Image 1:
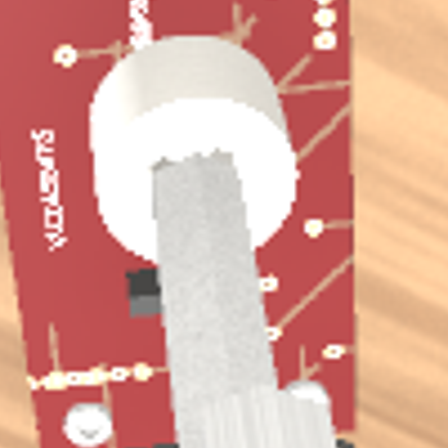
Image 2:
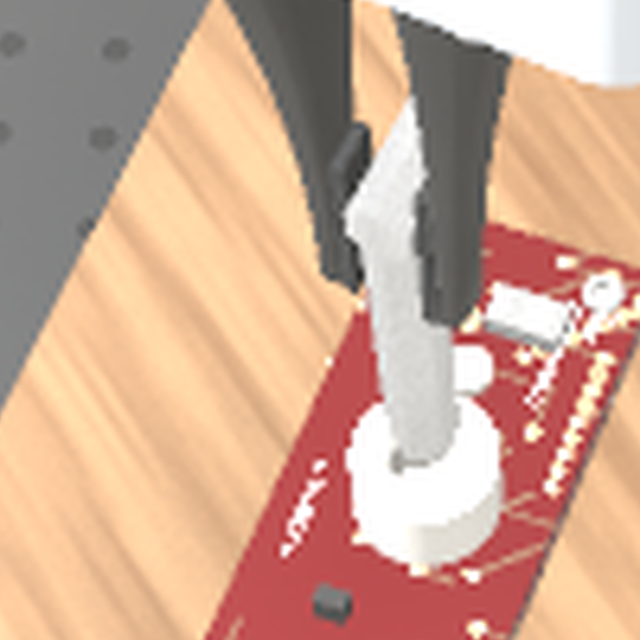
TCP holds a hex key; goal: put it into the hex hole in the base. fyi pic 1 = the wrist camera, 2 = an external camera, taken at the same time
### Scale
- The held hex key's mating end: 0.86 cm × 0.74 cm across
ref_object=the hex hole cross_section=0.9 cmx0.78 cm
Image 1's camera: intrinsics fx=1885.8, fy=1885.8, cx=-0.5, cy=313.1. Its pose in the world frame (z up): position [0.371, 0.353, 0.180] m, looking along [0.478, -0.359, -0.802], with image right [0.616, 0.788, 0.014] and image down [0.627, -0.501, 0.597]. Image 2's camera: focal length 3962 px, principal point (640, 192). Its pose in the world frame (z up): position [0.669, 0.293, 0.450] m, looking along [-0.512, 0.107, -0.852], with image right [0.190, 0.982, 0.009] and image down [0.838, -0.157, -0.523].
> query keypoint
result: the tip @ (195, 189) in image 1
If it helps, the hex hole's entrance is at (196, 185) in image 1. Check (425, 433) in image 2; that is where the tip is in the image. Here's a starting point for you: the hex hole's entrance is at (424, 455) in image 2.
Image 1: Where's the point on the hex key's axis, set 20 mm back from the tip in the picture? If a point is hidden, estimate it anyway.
(215, 333)

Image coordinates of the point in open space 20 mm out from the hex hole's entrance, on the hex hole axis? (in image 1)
(221, 321)

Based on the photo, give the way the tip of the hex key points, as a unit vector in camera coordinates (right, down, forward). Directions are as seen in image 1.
[0.00, -0.61, 0.79]

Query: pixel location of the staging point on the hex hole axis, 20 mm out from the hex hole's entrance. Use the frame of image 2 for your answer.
(418, 372)

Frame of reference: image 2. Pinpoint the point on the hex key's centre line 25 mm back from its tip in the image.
(411, 329)

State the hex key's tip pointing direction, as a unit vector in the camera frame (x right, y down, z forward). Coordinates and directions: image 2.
[0.01, 0.51, 0.86]

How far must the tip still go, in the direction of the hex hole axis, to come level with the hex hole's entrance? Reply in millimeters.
2.7 mm

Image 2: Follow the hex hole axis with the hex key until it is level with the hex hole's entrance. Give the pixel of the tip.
(426, 444)

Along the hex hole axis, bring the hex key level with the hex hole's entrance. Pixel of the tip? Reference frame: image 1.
(192, 172)

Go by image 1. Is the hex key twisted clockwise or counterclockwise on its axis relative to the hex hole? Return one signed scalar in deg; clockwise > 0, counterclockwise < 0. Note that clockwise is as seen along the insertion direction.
+4.2

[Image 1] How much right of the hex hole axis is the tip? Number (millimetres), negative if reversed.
-0.2

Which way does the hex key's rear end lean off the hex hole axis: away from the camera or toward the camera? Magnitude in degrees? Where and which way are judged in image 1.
Away, 1.0 degrees

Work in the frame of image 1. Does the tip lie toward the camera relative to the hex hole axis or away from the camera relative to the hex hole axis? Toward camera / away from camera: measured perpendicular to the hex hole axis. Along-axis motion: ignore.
Toward
